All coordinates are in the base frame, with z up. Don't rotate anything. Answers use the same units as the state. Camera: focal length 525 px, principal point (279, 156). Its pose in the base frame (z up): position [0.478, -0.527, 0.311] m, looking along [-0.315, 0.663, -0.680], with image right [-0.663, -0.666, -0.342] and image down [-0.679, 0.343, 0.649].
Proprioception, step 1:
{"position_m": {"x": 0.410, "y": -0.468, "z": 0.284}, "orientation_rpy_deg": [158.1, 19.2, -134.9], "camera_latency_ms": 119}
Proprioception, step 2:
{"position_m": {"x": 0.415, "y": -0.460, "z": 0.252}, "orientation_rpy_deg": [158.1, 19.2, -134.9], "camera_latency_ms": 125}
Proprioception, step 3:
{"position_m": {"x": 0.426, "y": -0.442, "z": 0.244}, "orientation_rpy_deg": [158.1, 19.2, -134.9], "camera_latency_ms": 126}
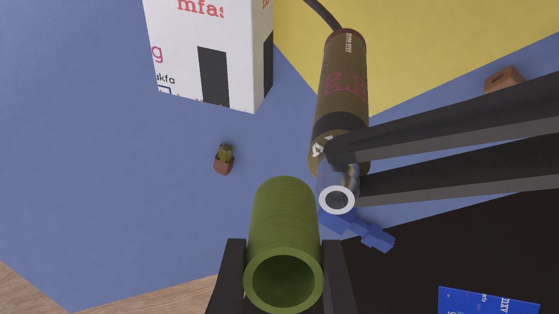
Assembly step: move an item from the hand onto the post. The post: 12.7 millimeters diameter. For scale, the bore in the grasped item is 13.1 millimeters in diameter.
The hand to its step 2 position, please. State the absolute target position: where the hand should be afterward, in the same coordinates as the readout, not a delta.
{"x": 0.415, "y": -0.460, "z": 0.252}

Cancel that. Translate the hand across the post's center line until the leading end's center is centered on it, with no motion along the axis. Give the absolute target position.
{"x": 0.416, "y": -0.451, "z": 0.241}
